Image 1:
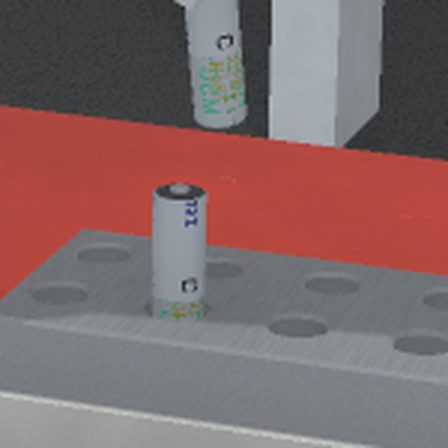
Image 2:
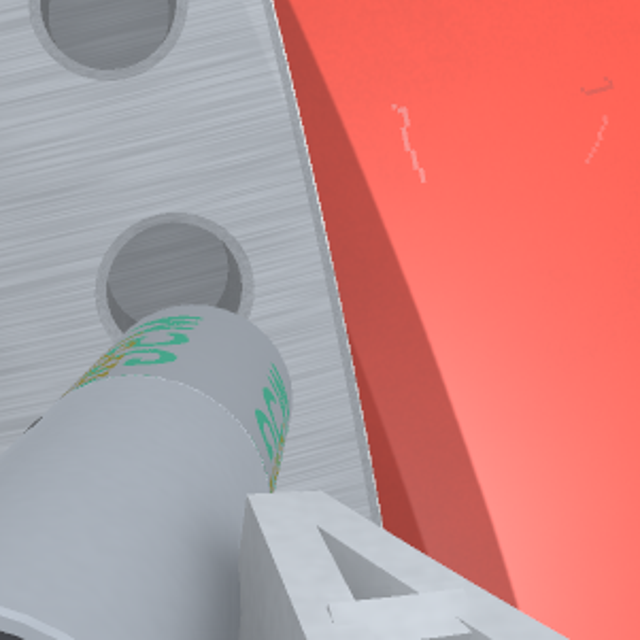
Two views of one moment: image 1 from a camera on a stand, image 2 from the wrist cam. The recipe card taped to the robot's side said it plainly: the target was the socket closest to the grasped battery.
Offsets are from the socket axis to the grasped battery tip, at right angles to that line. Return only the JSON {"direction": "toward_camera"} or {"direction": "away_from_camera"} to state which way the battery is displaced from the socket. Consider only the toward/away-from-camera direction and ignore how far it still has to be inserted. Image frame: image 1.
{"direction": "toward_camera"}
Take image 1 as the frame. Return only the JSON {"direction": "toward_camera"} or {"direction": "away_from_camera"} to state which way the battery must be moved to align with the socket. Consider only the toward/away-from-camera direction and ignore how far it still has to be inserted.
{"direction": "away_from_camera"}
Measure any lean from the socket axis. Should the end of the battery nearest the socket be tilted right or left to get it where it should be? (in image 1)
left
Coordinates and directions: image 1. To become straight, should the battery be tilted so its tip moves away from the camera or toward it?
It should be tilted so its tip moves toward the camera.
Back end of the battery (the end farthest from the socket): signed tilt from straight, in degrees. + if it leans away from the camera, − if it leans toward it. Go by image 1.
-11°
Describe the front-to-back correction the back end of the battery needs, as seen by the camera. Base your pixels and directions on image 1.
Leaning away from the camera
